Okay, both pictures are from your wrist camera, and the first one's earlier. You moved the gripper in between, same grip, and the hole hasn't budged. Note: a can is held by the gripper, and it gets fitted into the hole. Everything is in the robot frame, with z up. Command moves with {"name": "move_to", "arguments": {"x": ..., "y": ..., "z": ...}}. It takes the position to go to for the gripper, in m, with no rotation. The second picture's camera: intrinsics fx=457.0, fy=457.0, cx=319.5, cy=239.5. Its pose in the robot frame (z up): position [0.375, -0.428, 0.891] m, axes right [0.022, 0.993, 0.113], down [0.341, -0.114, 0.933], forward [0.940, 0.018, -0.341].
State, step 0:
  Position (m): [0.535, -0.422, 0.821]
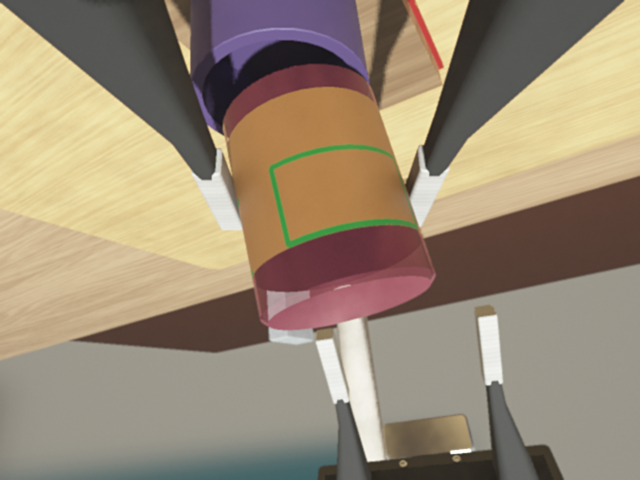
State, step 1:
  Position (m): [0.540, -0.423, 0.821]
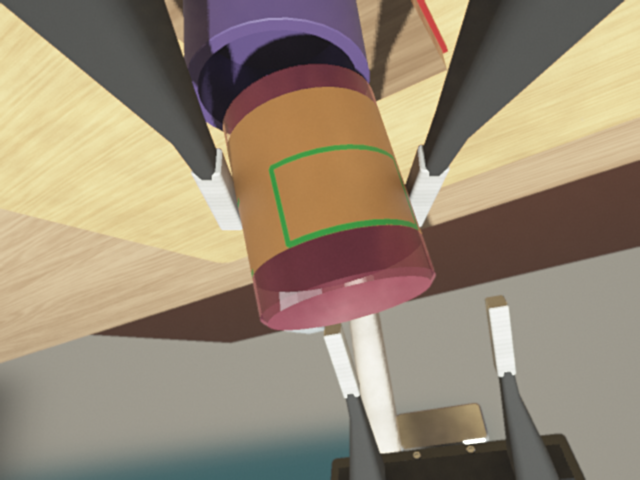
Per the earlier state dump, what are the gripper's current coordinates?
[0.540, -0.423, 0.821]

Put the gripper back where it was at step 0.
{"name": "move_to", "arguments": {"x": 0.535, "y": -0.422, "z": 0.821}}
